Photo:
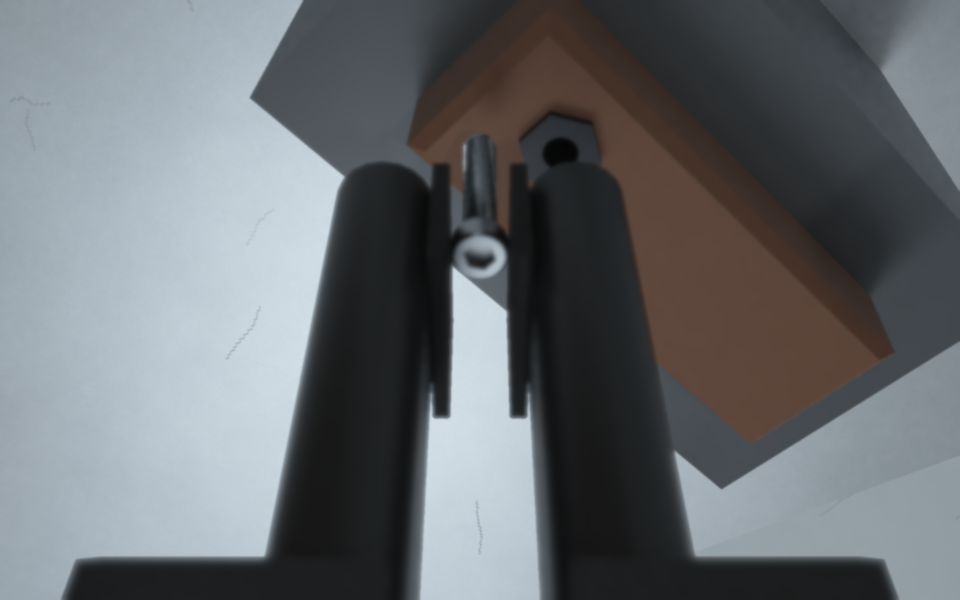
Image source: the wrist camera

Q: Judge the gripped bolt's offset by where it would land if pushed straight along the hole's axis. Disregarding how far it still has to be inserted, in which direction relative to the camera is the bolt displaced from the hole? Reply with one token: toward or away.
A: toward
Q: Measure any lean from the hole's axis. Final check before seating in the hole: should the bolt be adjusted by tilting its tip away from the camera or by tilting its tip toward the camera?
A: It should be adjusted by tilting its tip 3° away from the camera.
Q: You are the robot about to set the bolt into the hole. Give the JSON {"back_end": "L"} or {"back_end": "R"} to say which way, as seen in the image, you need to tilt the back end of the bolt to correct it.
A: {"back_end": "L"}
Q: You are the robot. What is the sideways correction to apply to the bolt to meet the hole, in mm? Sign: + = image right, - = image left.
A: +10 mm
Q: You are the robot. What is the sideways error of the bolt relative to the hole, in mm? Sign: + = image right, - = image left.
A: -10 mm
